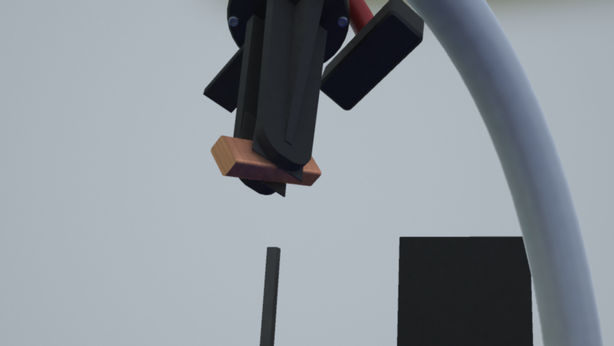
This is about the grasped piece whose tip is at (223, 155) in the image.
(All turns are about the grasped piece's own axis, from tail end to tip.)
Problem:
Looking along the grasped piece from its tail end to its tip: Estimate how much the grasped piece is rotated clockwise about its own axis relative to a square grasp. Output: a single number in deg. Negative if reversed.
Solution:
+7
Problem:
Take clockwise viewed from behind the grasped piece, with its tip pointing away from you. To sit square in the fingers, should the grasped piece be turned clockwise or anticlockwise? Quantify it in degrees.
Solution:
7° anticlockwise
